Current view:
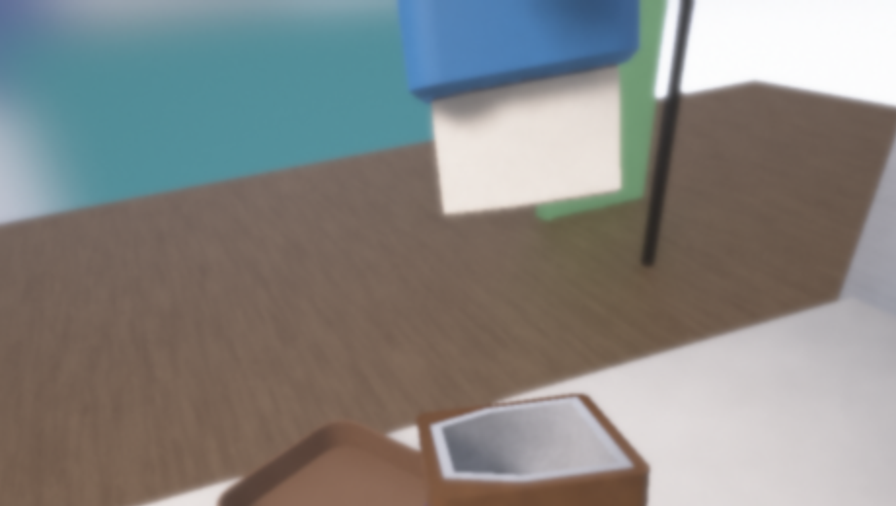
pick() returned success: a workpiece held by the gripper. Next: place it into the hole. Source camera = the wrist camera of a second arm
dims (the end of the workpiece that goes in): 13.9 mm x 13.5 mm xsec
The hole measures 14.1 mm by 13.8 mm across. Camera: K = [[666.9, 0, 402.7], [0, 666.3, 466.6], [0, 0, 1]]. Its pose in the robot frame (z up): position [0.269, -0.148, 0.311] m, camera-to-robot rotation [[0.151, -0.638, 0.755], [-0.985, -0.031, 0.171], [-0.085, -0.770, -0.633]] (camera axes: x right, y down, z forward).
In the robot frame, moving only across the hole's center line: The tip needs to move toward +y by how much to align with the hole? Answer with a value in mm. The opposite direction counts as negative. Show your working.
Move to the right ≈ -1.0 mm, along [0.03, -1.00, 0.05]
Move further from the camera ≈ -5.8 mm, along [0.98, 0.02, -0.20]
y: -1.0 × -1.0 + -5.8 × 0.02 = 0.9 mm
Final answer: 0.9
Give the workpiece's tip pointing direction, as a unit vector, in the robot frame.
[-0.21, -0.10, -0.97]
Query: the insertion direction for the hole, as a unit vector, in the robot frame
[-0.20, -0.06, -0.98]
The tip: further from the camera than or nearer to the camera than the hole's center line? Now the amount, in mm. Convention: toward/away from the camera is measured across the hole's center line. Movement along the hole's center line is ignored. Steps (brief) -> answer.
Tip at (523, 197), hole at (519, 439)
Gap along the axis ≈ 20.5 mm
Pushed straight in, it lands at (529, 413)
Its miss has a component of 24.9 px further from the camera
Scale that way ≈ 4.29 px/mm
Offset = 24.9 / 4.29 = 5.8 mm
Final answer: 5.8 mm further
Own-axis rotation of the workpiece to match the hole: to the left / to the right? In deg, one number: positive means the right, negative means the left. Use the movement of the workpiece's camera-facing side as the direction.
8
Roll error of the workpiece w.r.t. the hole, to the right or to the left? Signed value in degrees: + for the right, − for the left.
-8
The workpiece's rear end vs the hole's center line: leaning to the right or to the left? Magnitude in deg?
3° left
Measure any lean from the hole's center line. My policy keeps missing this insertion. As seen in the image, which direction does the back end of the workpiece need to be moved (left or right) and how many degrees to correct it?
Right, 3 degrees
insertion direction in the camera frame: [0.11, 0.88, 0.46]
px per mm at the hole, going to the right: 10.8
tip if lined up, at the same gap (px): (511, 207)
